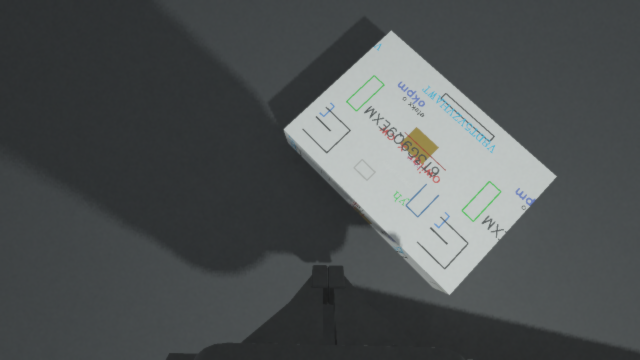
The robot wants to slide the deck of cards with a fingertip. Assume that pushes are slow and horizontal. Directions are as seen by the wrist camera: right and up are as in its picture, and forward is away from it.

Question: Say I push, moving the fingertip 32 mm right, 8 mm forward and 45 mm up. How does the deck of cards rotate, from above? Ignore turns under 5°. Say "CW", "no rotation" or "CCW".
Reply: no rotation
